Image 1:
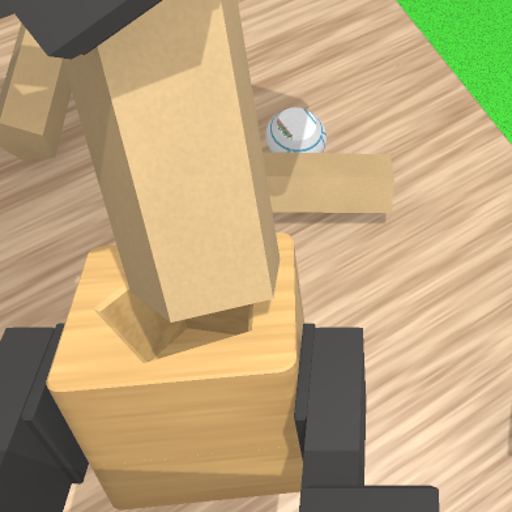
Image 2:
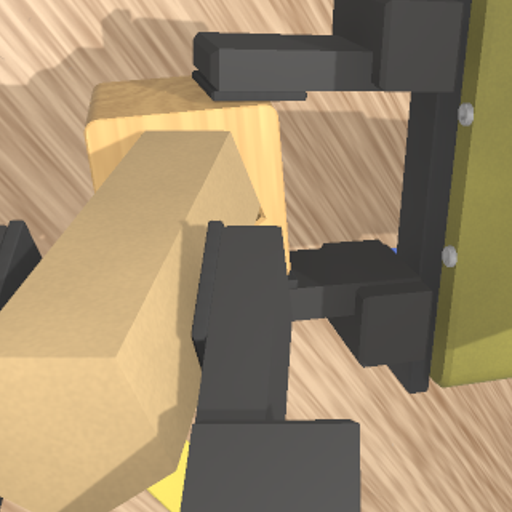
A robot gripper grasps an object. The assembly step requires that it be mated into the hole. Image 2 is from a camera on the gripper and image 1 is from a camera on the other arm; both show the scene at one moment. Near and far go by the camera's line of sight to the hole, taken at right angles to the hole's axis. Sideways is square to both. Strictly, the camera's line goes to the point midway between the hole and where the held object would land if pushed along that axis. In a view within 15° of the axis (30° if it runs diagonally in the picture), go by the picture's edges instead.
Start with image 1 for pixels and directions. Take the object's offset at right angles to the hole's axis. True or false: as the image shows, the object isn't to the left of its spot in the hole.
True

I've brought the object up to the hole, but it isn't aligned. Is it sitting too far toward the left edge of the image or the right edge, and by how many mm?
The right edge, 5.4 mm

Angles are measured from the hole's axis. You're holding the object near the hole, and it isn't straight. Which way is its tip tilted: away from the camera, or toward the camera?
toward

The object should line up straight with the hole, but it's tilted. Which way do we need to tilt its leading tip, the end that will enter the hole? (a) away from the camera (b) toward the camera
a

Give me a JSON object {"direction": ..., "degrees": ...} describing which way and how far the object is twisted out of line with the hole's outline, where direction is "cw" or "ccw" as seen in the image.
{"direction": "cw", "degrees": 2}

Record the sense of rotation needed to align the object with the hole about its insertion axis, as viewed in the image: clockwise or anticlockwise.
anticlockwise
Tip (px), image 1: (211, 284)
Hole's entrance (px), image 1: (182, 301)
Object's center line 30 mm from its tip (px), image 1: (169, 98)
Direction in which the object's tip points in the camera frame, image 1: [0.07, 0.85, 0.51]
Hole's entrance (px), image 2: (194, 206)
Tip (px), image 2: (193, 184)
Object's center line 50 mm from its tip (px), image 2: (124, 312)
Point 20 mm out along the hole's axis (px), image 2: (200, 243)
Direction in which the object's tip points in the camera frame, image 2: [-0.01, -0.44, 0.90]
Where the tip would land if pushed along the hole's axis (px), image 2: (192, 179)
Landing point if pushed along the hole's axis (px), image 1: (215, 299)
